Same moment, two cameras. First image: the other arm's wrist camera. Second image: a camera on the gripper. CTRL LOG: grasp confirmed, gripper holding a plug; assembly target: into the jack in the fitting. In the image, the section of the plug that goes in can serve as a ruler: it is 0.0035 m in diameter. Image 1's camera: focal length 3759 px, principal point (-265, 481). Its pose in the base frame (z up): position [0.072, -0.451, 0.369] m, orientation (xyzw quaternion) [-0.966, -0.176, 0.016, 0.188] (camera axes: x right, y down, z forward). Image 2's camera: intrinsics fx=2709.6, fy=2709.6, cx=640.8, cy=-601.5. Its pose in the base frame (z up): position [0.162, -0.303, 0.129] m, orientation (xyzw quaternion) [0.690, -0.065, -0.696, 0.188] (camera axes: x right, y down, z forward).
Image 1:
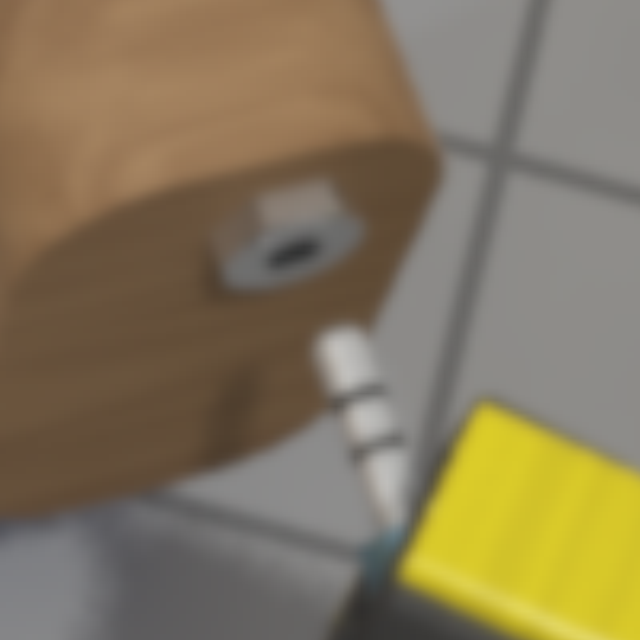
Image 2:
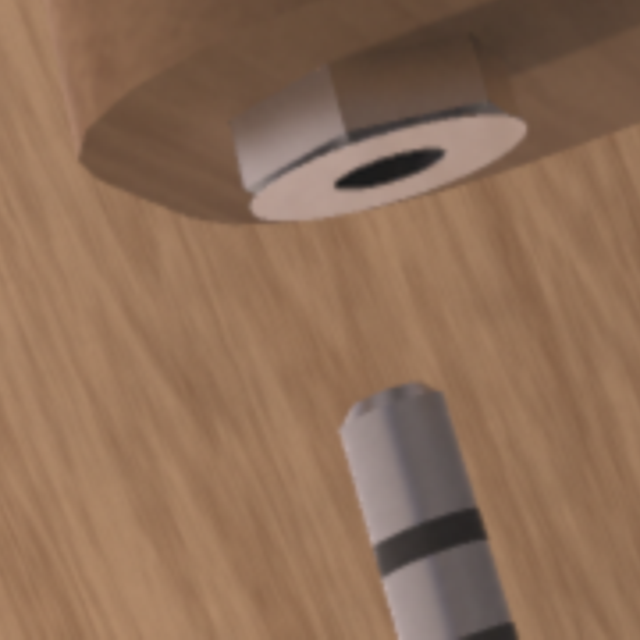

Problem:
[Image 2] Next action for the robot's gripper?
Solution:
Tilt the plug's tail end 2° left, pivoting on its leading end. Shift the plug 1.9 mm right. Then guide it straight in.
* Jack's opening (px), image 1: (293, 253)
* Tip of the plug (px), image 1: (335, 335)
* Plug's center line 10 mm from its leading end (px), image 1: (387, 478)
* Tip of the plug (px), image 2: (387, 396)
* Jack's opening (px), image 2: (390, 168)
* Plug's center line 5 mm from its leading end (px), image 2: (434, 554)
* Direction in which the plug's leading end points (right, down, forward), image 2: [-0.33, -0.83, 0.45]
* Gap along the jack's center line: 6.9 mm
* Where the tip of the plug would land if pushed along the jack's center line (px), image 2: (334, 187)
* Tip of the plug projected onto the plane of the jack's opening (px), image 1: (299, 240)
